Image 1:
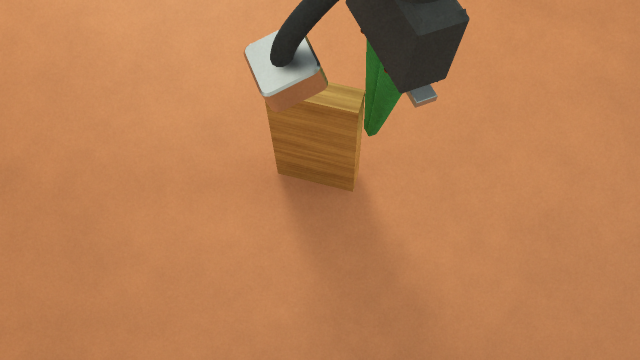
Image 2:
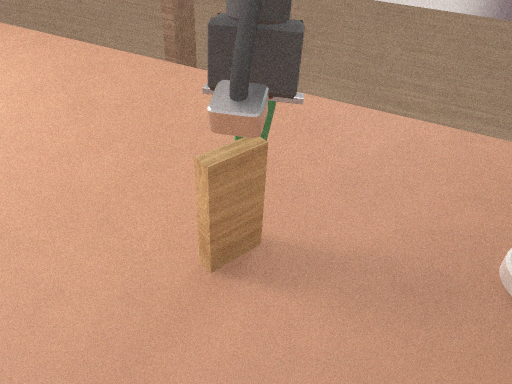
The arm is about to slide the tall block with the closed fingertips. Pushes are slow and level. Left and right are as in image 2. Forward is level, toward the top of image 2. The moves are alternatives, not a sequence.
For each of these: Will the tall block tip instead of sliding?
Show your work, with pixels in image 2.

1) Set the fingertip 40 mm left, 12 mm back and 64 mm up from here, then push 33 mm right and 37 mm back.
Center of mass: (231, 205)
Path: (206, 139) to (240, 162)
The push is 119 mm up, and the edge of the base is 10 mm past the center of mass.
Tipping takes table friction over about 0.1, and most tables have more.
Answer: Yes.

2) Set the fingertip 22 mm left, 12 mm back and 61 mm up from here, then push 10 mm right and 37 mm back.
Center of mass: (231, 205)
Path: (226, 143) to (234, 165)
The push is 116 mm up, and the edge of the base is 11 mm past the center of mass.
Tipping takes table friction over about 0.1, and most tables have more.
Answer: Yes.
